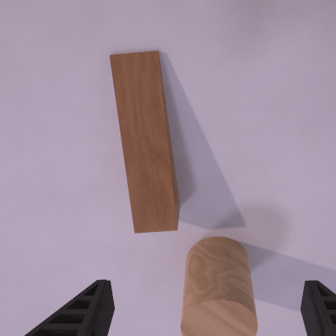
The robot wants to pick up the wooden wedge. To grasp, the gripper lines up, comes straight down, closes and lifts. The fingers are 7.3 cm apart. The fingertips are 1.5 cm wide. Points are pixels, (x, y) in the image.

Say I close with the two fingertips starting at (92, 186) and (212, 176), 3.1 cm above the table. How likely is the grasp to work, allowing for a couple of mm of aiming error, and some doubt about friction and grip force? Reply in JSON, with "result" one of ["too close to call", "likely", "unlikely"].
{"result": "unlikely"}
